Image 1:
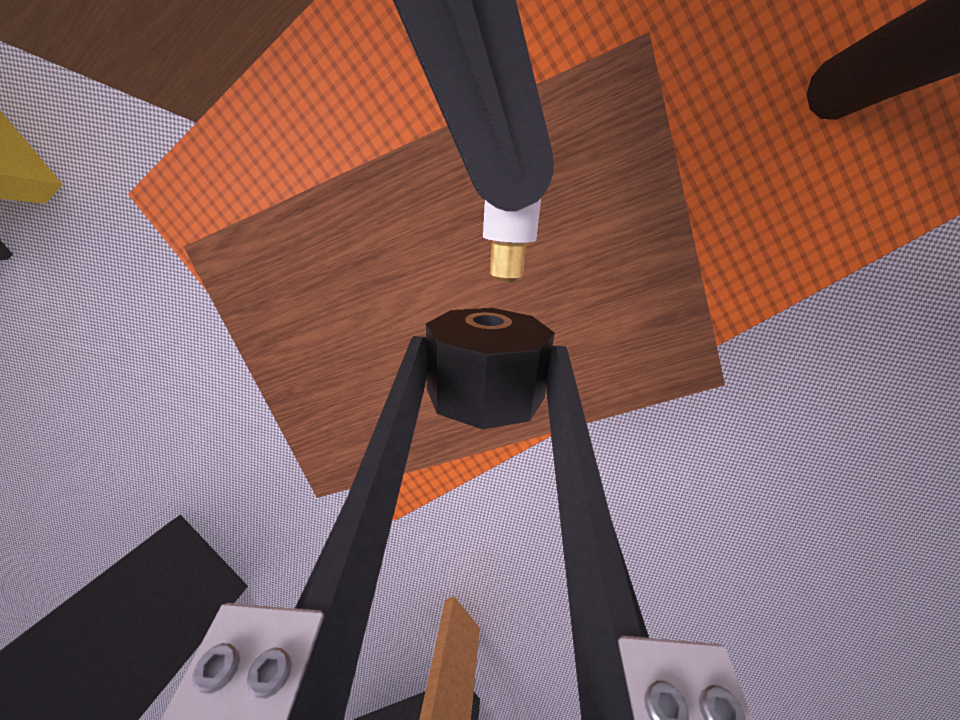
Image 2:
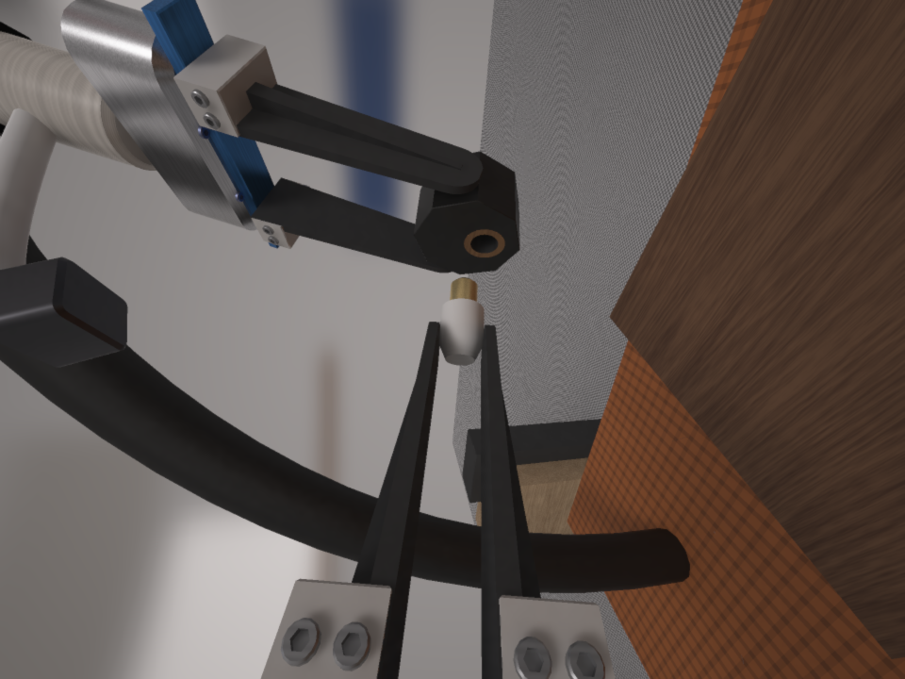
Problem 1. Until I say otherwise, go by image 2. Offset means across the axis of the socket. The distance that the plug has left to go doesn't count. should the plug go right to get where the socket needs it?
yes

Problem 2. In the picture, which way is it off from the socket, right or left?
left

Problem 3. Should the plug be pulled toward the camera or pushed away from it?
pulled

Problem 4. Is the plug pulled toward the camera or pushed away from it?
pushed
